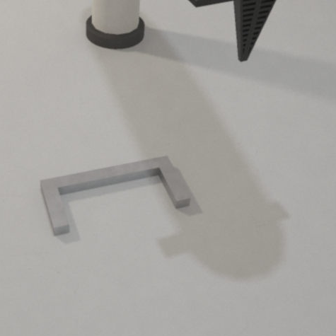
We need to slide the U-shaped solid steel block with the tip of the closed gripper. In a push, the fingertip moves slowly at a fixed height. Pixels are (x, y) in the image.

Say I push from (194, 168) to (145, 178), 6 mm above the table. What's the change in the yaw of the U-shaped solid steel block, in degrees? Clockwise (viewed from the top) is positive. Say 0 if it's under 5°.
0
